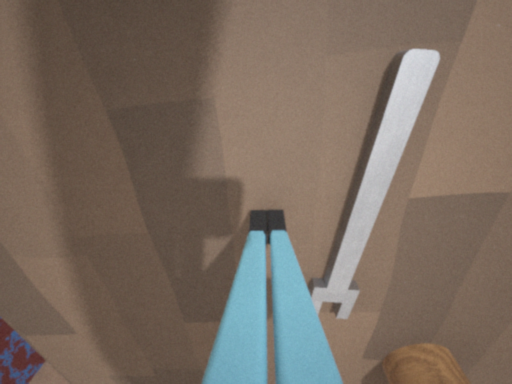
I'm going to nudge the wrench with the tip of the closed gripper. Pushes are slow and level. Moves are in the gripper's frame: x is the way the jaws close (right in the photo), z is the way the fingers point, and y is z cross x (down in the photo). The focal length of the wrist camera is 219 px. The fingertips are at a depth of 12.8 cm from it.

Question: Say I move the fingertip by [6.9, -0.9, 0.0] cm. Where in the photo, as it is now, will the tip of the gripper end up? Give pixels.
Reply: [392, 198]

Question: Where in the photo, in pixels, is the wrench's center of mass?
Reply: [353, 233]

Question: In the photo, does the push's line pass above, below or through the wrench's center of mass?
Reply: Above it

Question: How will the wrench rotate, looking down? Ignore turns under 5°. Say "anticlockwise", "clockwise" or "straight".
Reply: clockwise
